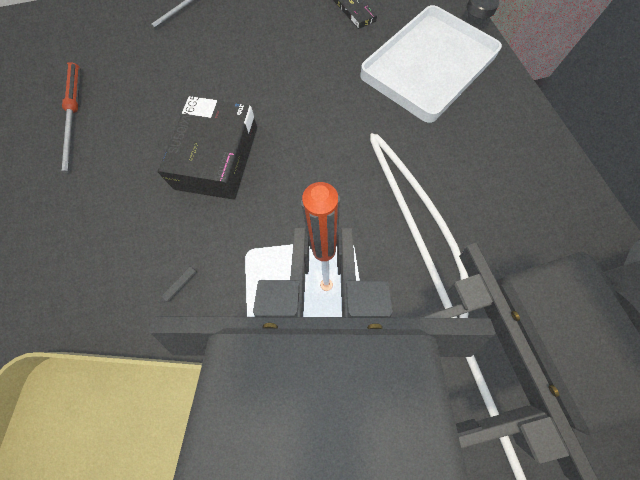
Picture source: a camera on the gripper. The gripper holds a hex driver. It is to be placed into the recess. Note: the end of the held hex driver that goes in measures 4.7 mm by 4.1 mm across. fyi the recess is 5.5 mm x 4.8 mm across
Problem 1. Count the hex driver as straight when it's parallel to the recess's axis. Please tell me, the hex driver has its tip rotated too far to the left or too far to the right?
Too far to the right.
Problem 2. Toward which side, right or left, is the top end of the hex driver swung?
left
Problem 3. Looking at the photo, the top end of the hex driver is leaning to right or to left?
left
